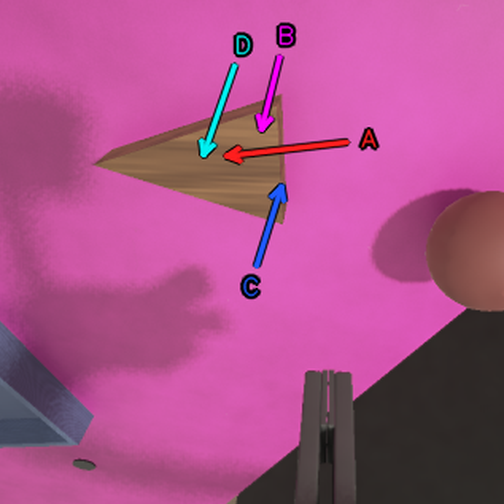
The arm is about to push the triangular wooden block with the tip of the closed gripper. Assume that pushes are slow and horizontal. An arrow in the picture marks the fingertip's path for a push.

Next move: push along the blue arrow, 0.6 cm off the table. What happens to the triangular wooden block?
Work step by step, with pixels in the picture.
The push goes from (256, 265) to (281, 186).
In the picture, it goes mostly up.
The center of mass is at (222, 161).
The push's line passes right of the center of mass.
Pushing up, right of the center of mass, turns it counterclockwise.
Answer: It slides, and turns counterclockwise by about 30° (seen from above).
